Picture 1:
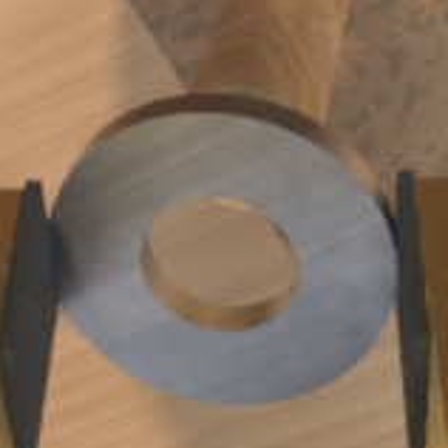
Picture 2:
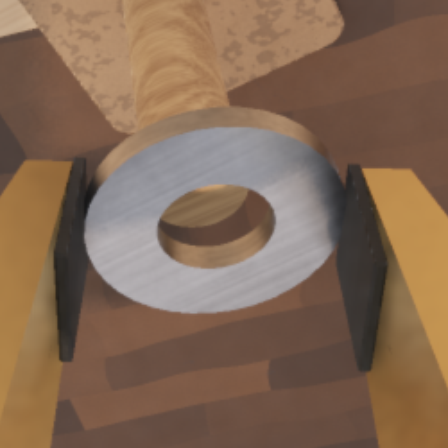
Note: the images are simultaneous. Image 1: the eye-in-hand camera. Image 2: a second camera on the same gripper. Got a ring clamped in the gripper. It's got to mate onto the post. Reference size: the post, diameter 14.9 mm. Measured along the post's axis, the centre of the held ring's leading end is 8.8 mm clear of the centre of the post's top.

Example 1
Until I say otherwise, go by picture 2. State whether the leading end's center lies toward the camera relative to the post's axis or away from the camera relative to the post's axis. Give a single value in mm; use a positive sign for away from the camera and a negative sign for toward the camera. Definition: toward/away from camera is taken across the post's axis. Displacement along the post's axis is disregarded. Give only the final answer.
-5.4

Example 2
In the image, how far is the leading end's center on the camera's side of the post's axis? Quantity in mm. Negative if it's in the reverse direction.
5.4
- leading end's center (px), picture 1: [226, 242]
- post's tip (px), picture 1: [244, 148]
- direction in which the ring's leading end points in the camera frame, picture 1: [0.11, -0.44, 0.89]
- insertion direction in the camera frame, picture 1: [0.11, -0.44, 0.89]
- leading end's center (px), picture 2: [212, 206]
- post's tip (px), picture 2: [197, 191]
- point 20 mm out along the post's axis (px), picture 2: [217, 297]
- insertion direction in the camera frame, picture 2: [-0.08, -0.65, 0.75]
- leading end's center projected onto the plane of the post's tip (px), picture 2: [203, 162]
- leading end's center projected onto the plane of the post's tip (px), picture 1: [240, 193]

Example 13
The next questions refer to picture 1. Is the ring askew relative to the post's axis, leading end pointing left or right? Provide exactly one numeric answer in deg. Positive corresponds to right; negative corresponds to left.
0.0
